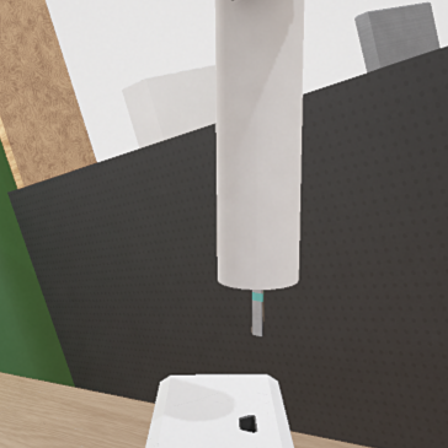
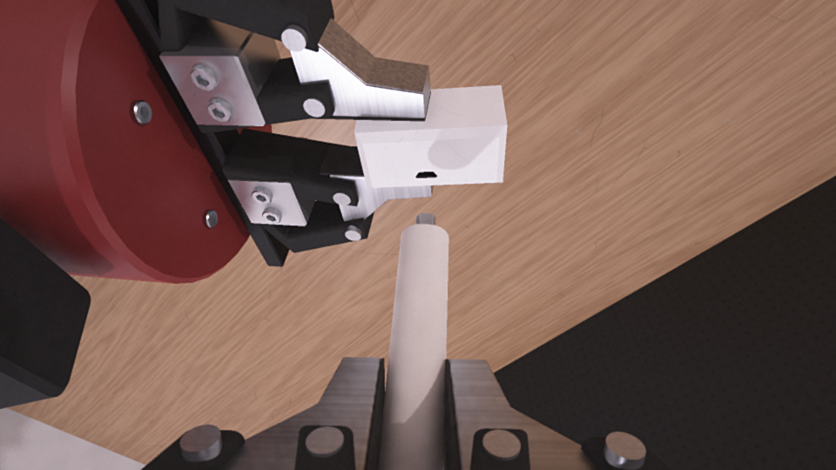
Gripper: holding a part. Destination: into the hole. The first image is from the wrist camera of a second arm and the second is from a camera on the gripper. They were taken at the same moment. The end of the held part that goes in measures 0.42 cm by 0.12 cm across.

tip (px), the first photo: (257, 330)
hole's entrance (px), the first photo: (247, 423)
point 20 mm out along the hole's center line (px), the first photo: (248, 255)
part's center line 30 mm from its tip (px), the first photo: (259, 52)
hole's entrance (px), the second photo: (426, 174)
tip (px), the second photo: (426, 215)
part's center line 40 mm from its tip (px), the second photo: (414, 399)
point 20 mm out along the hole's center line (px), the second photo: (425, 243)
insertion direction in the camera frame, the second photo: [0.02, -0.78, 0.62]
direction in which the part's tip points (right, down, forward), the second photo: [0.06, -0.78, 0.62]
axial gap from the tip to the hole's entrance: 11.3 mm
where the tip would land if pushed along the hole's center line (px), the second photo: (426, 178)
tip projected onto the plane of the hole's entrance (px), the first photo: (257, 423)
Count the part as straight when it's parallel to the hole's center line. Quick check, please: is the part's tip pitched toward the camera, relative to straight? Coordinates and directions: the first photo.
No
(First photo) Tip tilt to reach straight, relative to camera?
2.1° toward the camera.
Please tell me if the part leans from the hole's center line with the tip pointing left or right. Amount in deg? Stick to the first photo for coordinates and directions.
0.0 degrees
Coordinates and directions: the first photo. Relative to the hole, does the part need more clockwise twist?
No.
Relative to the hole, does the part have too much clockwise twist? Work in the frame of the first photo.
Yes.
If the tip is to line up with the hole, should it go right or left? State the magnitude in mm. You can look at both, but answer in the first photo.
left, 1.1 mm
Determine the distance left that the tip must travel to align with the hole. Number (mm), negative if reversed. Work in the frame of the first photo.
1.1
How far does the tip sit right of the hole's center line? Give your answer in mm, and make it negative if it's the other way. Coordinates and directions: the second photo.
0.1
